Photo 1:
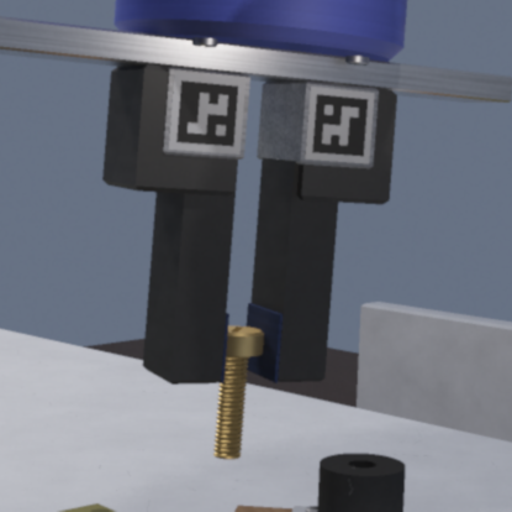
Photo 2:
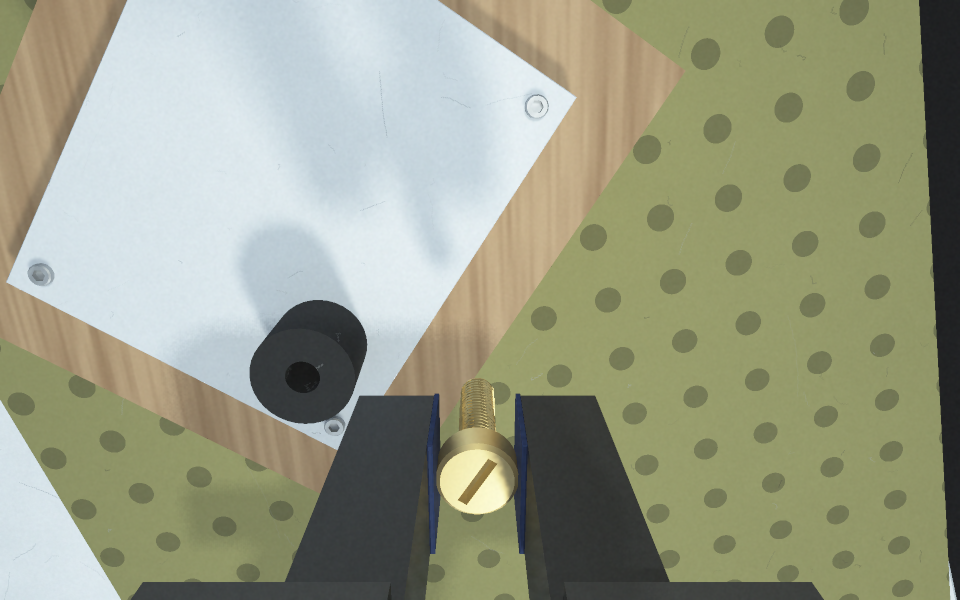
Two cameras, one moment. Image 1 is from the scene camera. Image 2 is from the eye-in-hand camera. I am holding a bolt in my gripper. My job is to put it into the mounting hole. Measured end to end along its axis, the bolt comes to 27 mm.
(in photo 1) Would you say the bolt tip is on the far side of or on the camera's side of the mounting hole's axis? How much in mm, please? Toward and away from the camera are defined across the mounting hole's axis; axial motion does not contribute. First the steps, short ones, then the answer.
Photo 1: leading end at (227, 456), mounting hole at (362, 464)
Photo 2: leading end at (477, 392), mounting hole at (302, 377)
Let g be the gap along the axis, d the offset away from photo 1's camera, and s the offset to the right in photo 1
s ≈ -29.2 mm
In photo 1 it looks 0.4 mm out along the axis: 0.97 g + 0.26 d + 0.01 s = 0.4
In photo 2 it looks -11.0 mm out along the axis: 0.48 g + 0.87 d + 0.07 s = -11.0
Solving: g = 4.1 mm, d = -12.5 mm
Answer: camera's side, 12.5 mm

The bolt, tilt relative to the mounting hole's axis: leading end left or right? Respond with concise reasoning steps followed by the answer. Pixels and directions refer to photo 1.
Leading end at (227, 456)
20 mm back along its center line: (234, 361)
If it were straight, that would be at (231, 361)
The difference has a component of 3.3 px right
At about 4.78 px/mm, that's 3.3 / 4.78 = 0.7 mm
Its tail end leans asin(0.7 / 20) = 2° that way, so its leading end points left
Answer: left

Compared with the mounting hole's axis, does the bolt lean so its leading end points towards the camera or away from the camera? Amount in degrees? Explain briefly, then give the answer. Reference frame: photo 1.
If it were straight, the bolt would be seen about 75° from end-on
It's seen about 76° from end-on
Its tail end leans 76 - 75 = 1° away from the camera, so its leading end points towards the camera
Answer: towards, 1°
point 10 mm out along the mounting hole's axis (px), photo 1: (364, 419)
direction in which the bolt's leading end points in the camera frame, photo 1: [-0.08, 1.00, 0.00]
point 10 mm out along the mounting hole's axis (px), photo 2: (288, 403)
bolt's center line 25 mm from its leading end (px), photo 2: (477, 475)
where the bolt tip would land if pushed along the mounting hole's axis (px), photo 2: (476, 382)
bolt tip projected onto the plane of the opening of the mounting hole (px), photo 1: (226, 475)
